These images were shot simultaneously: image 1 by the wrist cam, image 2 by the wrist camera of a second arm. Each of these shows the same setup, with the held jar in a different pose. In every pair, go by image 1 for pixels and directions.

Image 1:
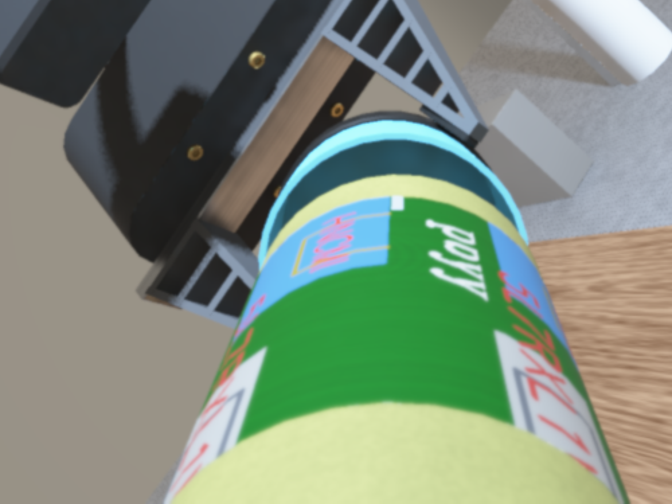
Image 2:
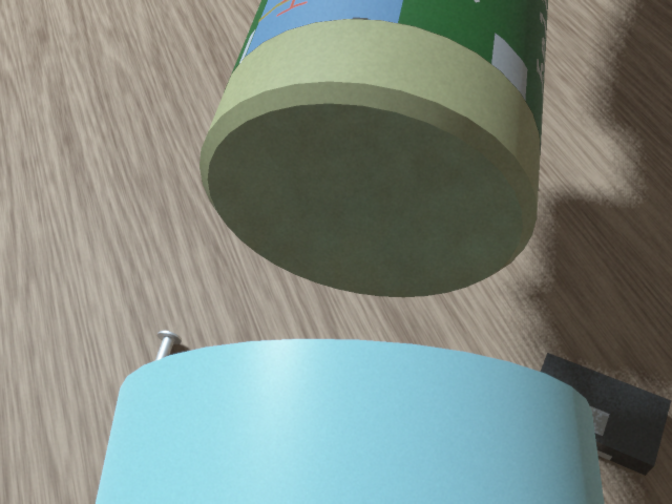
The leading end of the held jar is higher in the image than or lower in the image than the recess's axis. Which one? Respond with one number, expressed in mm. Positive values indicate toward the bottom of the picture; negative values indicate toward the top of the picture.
-0.1
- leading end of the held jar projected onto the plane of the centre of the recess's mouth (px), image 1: [394, 267]
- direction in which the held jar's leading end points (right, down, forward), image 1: [0.01, -0.29, 0.96]

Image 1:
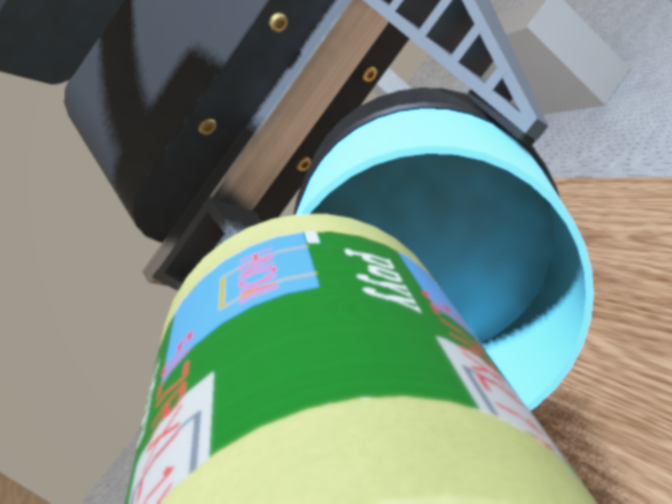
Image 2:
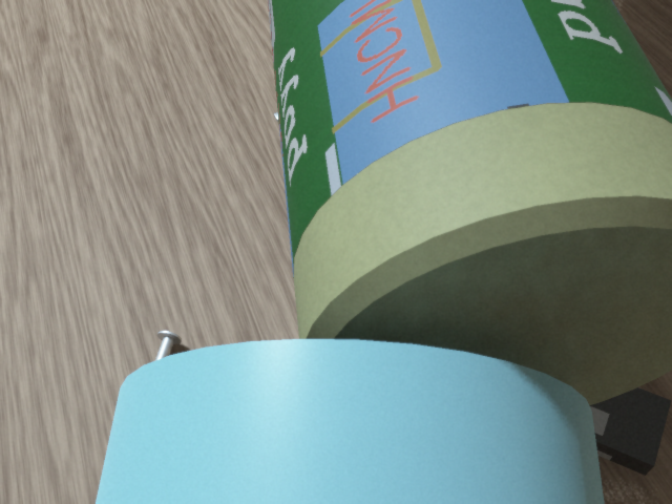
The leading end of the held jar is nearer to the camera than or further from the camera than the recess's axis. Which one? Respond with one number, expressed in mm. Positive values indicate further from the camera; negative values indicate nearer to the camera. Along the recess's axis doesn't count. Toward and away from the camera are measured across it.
10.0
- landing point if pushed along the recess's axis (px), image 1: [311, 337]
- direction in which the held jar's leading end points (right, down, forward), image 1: [-0.18, -0.20, 0.96]

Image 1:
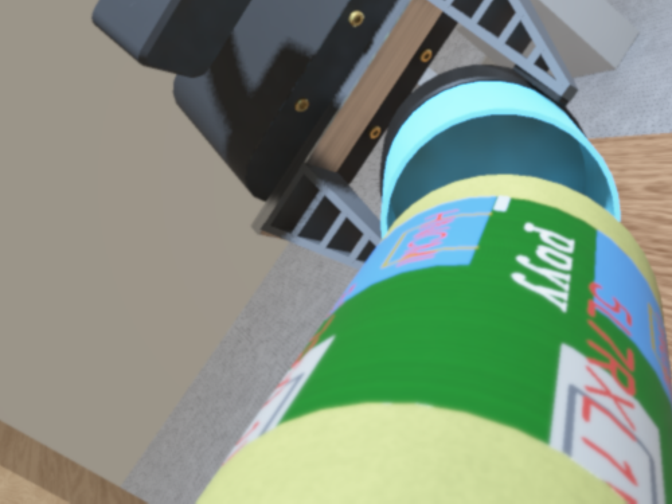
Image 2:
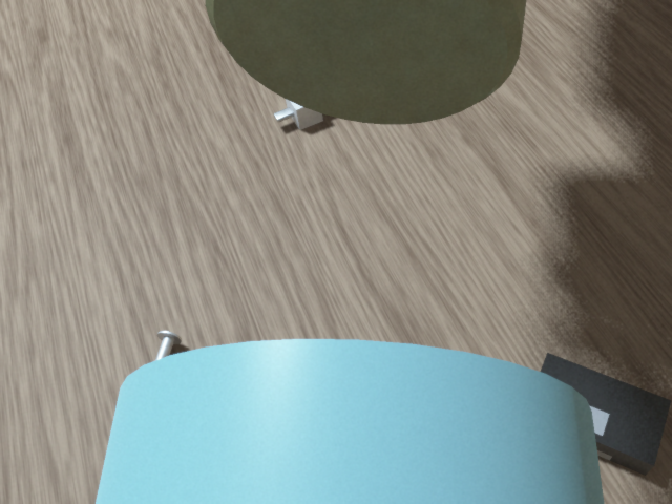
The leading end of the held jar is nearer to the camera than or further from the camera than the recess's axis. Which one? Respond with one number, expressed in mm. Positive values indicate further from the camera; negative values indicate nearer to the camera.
-7.1
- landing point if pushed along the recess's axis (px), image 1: [480, 204]
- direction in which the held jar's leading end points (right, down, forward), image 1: [0.24, -0.29, 0.93]

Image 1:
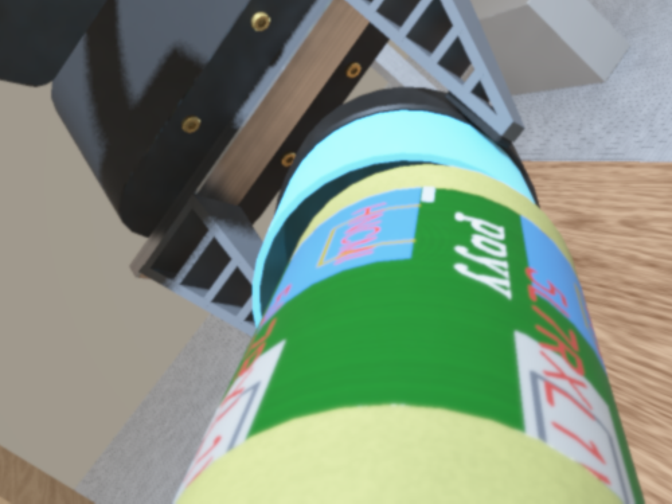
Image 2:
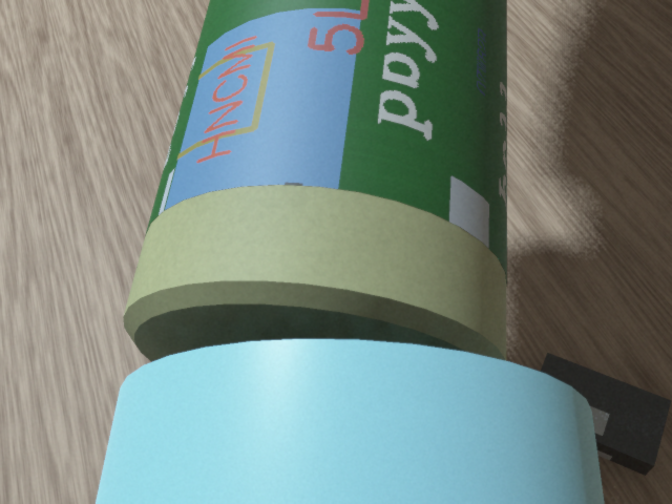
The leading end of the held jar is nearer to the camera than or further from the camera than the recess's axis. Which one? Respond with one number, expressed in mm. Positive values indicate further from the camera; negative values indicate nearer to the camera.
-4.1
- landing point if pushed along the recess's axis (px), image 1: [431, 283]
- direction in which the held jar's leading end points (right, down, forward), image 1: [0.08, -0.32, 0.95]
